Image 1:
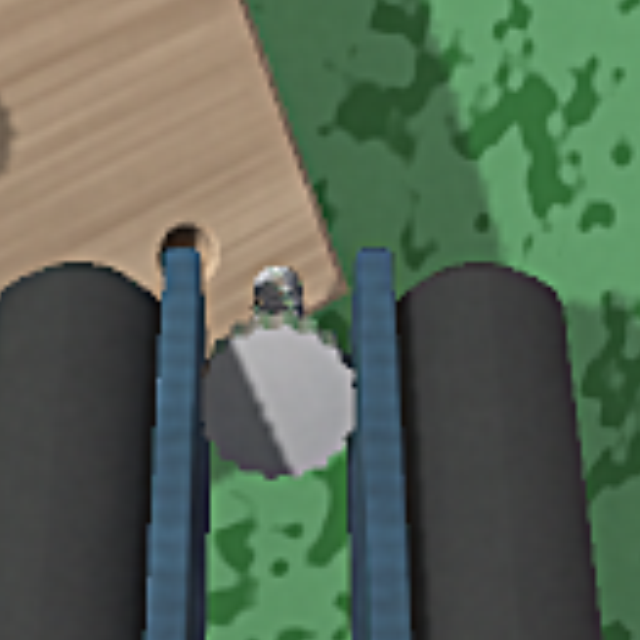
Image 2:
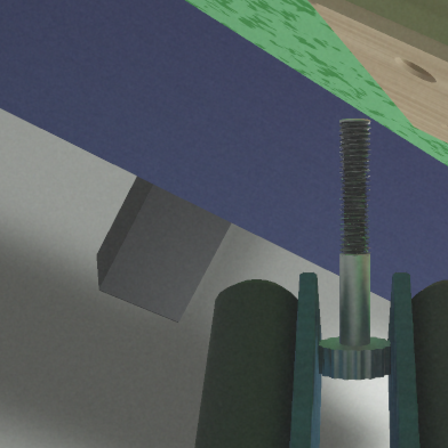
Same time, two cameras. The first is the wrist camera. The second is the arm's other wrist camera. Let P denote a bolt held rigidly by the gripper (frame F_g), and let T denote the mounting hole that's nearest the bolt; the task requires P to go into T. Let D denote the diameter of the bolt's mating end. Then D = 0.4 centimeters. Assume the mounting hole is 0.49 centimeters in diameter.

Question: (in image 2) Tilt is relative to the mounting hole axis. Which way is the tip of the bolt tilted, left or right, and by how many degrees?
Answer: Left, 28.9 degrees
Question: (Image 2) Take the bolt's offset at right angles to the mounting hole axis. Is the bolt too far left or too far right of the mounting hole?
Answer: left
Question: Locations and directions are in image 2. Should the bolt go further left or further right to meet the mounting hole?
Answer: right
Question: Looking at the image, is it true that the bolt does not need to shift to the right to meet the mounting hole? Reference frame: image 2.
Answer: No
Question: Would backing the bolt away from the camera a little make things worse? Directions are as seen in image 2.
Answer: No
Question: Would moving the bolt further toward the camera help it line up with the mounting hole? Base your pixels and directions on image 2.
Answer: No
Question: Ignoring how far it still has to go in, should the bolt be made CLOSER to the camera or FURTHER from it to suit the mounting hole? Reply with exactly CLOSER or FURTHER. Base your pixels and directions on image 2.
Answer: FURTHER
